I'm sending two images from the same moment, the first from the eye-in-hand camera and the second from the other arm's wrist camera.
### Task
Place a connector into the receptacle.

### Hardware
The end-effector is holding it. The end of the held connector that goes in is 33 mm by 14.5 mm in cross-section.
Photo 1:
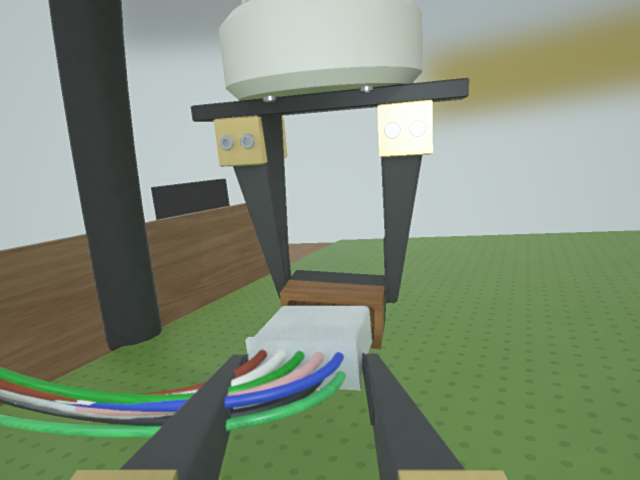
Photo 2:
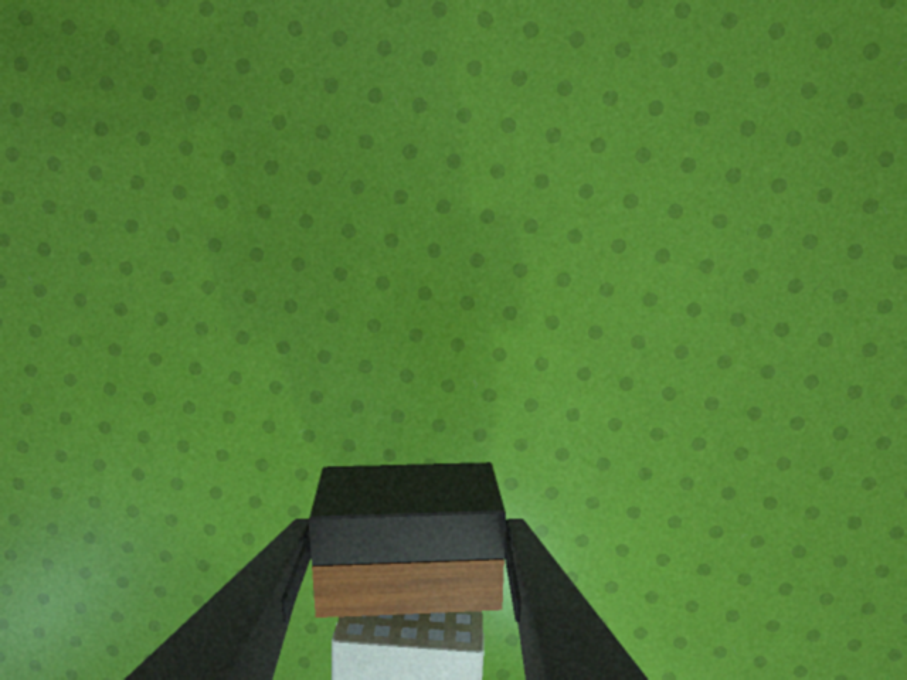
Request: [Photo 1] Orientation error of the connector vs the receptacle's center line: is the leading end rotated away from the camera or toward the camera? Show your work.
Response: If it were straight, the connector would be seen about 32° from end-on
It's seen about 28° from end-on
Its rear end leans 32 - 28 = 4° toward the camera, so its leading end points away from the camera
Answer: Away

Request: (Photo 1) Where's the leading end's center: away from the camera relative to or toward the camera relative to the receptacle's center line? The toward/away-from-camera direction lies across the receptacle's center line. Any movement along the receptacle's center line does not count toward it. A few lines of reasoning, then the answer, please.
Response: Photo 1: leading end at x=325, y=324, receptacle at x=330, y=321
Photo 2: leading end at x=410, y=623, receptacle at x=409, y=580
Let g be the gap along the axis, d the offset away from photo 1's camera, and s the offset to the right in photo 1
s ≈ -1.1 mm
In photo 1 it looks 1.9 mm out along the axis: 0.52 g + 0.85 d + 0.01 s = 1.9
In photo 2 it looks 9.1 mm out along the axis: 0.78 g - 0.59 d - 0.21 s = 9.1
Solving: g = 8.9 mm, d = -3.2 mm
Answer: Toward

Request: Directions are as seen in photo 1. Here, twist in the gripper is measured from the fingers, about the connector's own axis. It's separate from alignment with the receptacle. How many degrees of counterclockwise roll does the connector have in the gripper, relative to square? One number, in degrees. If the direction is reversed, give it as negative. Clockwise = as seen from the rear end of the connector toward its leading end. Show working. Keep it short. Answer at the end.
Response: Across its leading end, its midline runs from x=283, y=324 to x=370, y=325
Square in the fingers, that would run from x=282, y=320 to x=370, y=329
So it's rolled about 5° counterclockwise
Answer: 5

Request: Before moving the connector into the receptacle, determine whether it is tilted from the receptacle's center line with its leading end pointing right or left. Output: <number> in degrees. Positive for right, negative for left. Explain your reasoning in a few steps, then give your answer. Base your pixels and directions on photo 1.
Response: Leading end at x=325, y=324
20 mm back along its center line: x=309, y=350
If it were straight, that would be at x=312, y=356
The difference has a component of 4.9 px left
At about 3.15 px/mm, that's 4.9 / 3.15 = 1.6 mm
Its rear end leans asin(1.6 / 20) = 5° that way, so its leading end points right
Answer: 5

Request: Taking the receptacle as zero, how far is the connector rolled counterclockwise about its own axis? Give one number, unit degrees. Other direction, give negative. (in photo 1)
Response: 6

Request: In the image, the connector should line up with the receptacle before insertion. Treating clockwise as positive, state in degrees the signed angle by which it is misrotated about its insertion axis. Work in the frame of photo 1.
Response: -6°
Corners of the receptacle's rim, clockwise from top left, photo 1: x=287, y=299, x=374, y=306, x=374, y=342, x=289, y=334
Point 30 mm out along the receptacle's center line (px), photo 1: x=312, y=367
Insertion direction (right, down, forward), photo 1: [0.23, -0.32, 0.92]
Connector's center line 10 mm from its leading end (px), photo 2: x=408, y=662
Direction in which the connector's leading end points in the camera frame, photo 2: [0.05, -0.98, -0.20]
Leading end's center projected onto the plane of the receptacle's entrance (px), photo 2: x=409, y=591
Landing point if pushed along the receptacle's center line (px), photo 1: x=330, y=313

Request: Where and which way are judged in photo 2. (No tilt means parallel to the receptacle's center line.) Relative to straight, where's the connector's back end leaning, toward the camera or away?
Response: It's leaning toward the camera.

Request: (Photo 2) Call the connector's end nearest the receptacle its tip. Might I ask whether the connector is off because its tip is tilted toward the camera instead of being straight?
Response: No
